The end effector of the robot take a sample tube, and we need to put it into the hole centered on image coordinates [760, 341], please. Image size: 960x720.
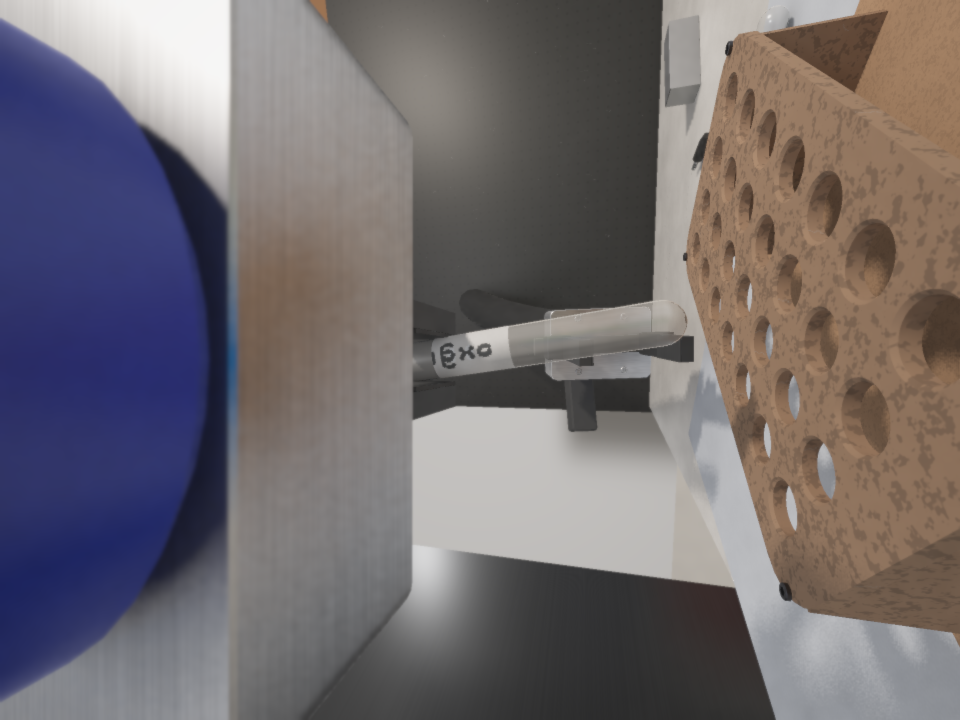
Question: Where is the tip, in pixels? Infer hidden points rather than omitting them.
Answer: [686, 319]
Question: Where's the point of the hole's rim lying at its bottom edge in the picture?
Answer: [760, 365]
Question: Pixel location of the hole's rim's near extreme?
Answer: [771, 342]
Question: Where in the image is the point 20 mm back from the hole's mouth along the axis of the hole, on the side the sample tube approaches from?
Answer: [684, 342]
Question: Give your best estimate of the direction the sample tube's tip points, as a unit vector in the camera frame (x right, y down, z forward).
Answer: [0.95, -0.15, -0.26]
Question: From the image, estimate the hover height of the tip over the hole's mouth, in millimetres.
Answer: 22 mm
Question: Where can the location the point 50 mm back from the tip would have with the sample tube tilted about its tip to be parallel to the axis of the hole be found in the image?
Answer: [506, 323]
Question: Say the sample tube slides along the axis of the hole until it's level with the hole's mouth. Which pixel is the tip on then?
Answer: [781, 316]
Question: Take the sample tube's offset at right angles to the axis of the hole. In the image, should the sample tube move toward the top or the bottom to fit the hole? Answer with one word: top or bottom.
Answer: bottom
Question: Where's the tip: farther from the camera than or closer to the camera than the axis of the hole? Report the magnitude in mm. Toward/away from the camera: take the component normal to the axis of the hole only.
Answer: closer, 12 mm
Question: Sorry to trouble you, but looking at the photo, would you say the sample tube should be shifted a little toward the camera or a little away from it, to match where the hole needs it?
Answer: away
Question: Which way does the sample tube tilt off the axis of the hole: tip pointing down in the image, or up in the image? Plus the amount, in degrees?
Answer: up, 8.3°
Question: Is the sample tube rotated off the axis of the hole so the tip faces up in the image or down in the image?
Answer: up
